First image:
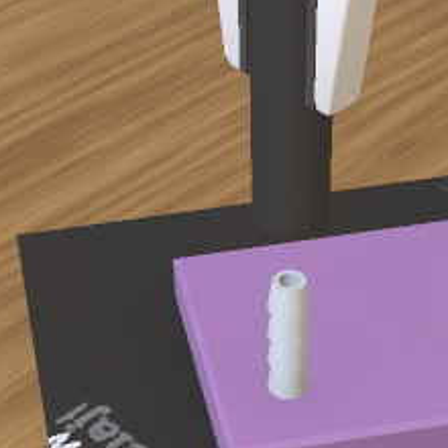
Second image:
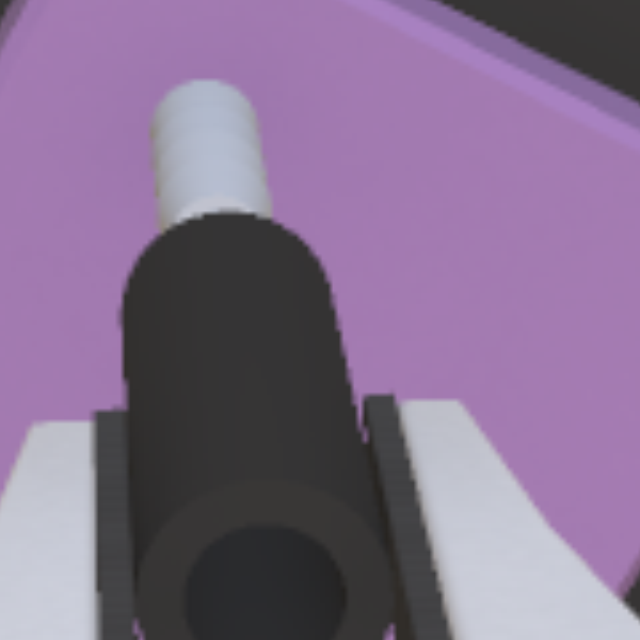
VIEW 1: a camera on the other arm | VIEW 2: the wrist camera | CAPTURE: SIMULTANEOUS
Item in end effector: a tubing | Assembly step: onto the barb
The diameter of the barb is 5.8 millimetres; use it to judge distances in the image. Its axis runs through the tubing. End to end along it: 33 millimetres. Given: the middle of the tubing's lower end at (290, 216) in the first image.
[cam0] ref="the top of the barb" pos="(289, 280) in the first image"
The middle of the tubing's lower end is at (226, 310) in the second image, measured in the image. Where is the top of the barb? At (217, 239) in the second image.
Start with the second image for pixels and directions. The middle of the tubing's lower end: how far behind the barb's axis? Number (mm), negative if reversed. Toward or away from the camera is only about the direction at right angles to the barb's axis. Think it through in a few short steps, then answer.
The second image: leading end at (226, 310), barb at (217, 239)
The first image: leading end at (290, 216), barb at (289, 280)
Let g be the gap along the axis, d the offset away from the second image's camera, and s the offset to the right in the second image
s ≈ 0.0 mm
In the second image it looks 3.3 mm out along the axis: 0.31 g + 0.95 d = 3.3
In the first image it looks 8.1 mm out along the axis: 0.79 g + 0.46 d + 0.4 s = 8.1
Solving: g = 10.2 mm, d = 0.2 mm
Final answer: 0.2
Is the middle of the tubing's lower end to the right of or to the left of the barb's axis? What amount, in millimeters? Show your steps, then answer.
Leading end at (226, 310), barb at (217, 239)
Gap along the axis ≈ 10.1 mm
Pushed straight on, it lands at (218, 241)
Its miss has a component of 0.4 px to the right
Scale that way ≈ 20.66 px/mm
Offset = 0.4 / 20.66 = 0.0 mm
Final answer: 0.0 mm
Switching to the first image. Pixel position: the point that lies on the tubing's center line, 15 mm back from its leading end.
(291, 111)
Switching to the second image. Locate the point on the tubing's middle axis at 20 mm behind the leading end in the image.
(247, 471)
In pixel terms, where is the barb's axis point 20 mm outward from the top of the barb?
(235, 382)
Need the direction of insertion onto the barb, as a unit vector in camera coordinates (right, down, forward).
[-0.01, -0.30, 0.95]
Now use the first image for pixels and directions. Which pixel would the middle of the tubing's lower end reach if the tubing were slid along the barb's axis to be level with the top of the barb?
(289, 279)
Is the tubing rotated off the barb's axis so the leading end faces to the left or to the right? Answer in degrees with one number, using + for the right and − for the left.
0
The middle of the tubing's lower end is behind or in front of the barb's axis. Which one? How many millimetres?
0.1 mm behind
